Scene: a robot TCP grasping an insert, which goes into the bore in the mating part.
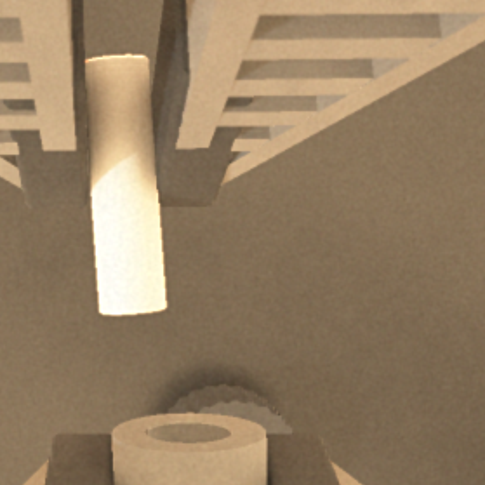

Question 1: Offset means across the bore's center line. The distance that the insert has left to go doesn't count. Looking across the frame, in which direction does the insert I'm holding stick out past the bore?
To the left.
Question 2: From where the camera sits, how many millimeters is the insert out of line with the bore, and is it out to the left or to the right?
6.3 mm, to the left
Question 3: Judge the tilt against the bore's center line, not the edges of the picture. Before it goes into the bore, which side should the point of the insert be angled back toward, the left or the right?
It should be angled back toward the left.
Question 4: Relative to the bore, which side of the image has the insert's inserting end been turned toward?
Right
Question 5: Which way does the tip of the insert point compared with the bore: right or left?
Right
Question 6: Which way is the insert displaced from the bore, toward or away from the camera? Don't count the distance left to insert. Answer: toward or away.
away
